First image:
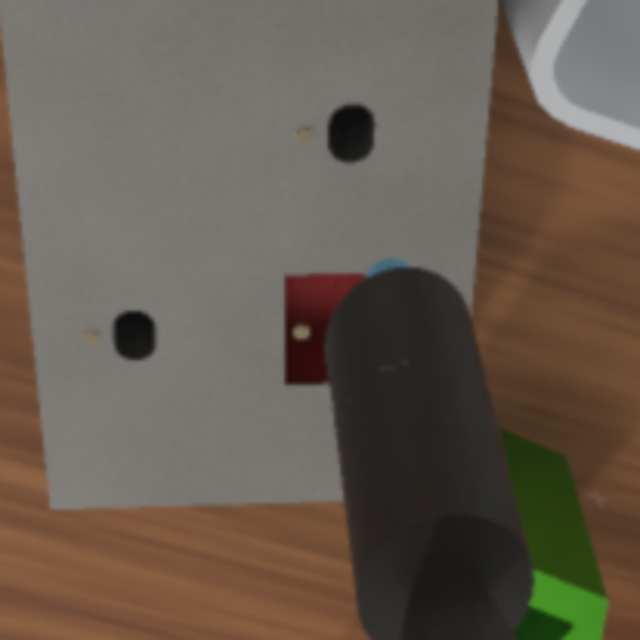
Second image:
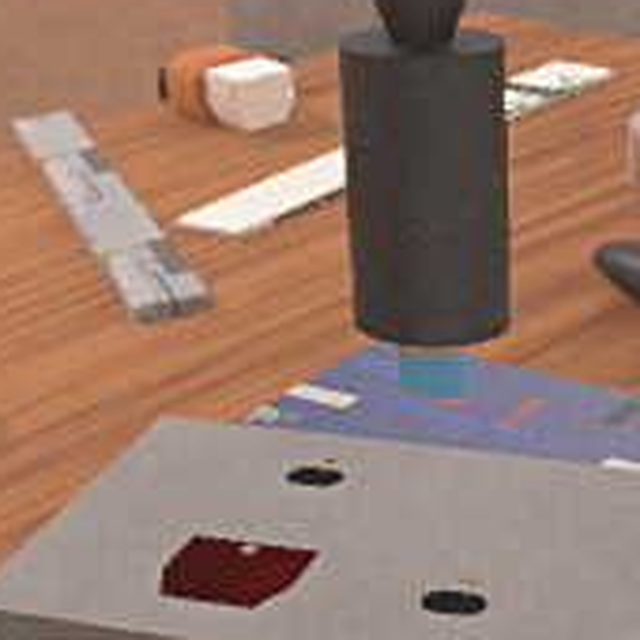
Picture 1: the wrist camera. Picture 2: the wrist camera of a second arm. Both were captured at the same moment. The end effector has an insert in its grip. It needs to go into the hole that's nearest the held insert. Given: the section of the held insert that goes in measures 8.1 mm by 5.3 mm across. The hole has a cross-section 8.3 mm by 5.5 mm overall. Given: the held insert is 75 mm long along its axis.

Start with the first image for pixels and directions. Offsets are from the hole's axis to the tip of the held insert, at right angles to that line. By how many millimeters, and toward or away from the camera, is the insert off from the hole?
1 mm away from the camera.

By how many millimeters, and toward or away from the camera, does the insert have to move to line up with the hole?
1 mm toward the camera.

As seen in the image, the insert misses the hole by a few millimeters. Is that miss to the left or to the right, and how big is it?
To the right, 1 mm
